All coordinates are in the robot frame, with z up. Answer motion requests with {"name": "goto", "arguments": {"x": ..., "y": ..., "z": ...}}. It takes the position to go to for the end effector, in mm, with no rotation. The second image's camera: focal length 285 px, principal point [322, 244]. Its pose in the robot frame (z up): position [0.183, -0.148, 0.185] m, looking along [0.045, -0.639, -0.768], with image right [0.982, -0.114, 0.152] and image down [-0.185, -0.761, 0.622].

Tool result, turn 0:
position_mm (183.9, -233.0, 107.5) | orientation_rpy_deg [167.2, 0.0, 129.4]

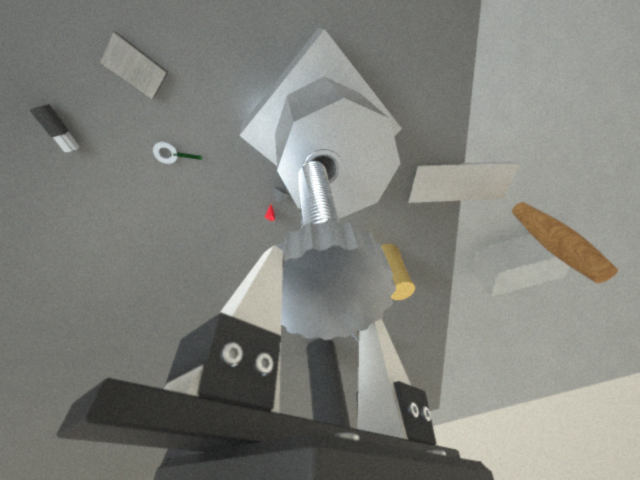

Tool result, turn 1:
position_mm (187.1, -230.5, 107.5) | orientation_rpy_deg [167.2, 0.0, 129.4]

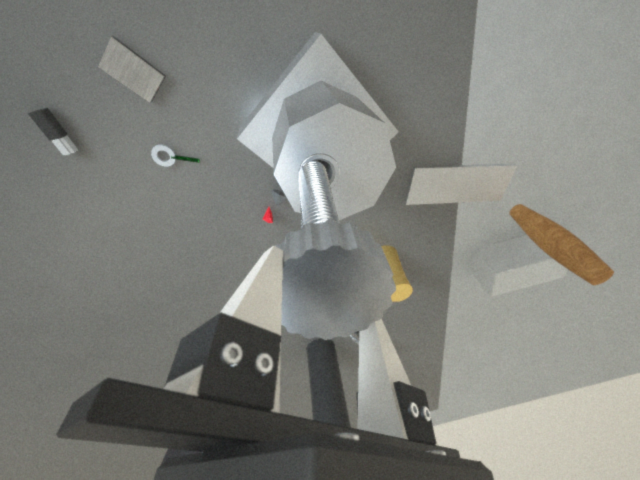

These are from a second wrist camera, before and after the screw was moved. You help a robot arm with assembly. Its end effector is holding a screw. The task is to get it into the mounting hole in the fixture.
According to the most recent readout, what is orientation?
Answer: [167.2, 0.0, 129.4]
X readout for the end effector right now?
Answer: 187.1
